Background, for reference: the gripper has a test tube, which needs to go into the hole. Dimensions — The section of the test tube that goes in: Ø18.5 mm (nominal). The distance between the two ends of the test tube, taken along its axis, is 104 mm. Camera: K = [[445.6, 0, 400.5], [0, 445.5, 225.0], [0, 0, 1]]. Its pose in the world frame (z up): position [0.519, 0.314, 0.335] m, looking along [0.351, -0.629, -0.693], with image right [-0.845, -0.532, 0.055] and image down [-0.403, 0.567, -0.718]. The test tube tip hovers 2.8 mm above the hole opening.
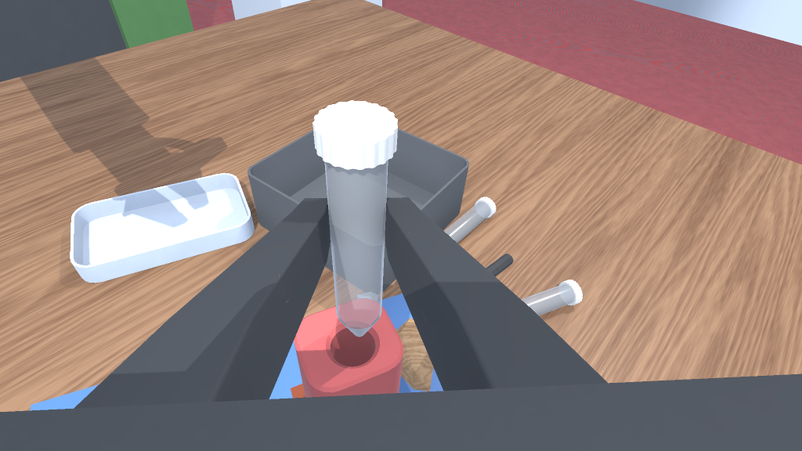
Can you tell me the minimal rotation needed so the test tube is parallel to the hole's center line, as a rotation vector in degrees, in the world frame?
[0, 0, 0]

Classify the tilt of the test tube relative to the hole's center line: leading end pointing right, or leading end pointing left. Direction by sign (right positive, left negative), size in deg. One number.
0.0

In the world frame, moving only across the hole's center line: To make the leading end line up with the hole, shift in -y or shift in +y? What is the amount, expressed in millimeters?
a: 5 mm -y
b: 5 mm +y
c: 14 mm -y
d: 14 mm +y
b

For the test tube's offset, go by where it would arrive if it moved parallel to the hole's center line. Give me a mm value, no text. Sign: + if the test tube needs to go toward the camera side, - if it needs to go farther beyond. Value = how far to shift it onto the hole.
4

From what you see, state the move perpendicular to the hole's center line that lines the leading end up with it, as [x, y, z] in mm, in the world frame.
[0.0, 4.8, 0.0]

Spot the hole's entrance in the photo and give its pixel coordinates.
(352, 343)

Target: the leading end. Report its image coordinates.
(359, 332)

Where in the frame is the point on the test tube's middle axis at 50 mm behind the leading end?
(358, 254)

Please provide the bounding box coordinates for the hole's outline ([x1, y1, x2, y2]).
[330, 324, 375, 364]

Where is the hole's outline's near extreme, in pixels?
(353, 364)

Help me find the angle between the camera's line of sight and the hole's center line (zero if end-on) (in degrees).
31.2 degrees

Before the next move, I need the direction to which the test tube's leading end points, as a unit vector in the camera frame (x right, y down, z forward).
[-0.05, 0.72, 0.69]

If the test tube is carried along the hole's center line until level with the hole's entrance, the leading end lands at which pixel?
(359, 335)
